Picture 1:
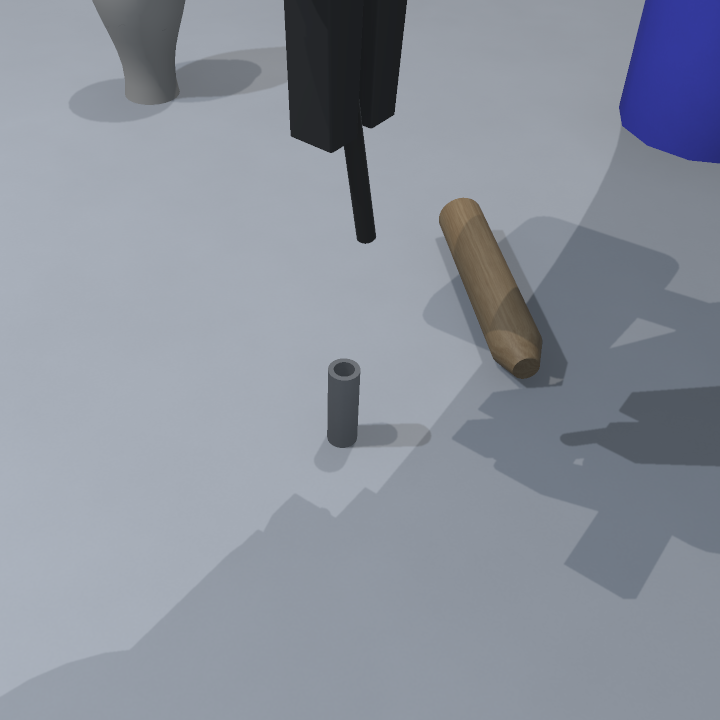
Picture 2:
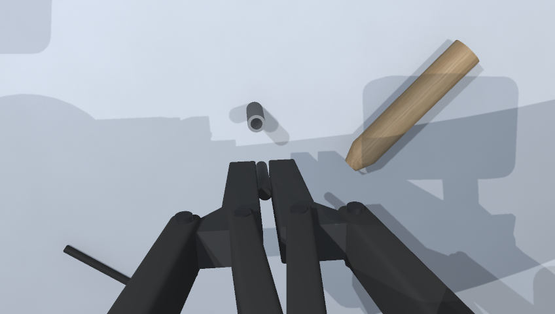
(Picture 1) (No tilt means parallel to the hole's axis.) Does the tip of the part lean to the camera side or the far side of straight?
It leans to the camera side, by 5°.
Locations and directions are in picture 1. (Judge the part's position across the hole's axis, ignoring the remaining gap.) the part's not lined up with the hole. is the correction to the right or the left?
to the left
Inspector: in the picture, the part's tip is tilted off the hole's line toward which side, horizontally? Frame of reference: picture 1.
Right
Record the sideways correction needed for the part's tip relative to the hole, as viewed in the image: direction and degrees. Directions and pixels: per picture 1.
Left, 9°
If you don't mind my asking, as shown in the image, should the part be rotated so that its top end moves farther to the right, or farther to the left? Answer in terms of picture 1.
Its top end should move 9° farther to the right.
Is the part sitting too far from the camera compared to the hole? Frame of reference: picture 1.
No
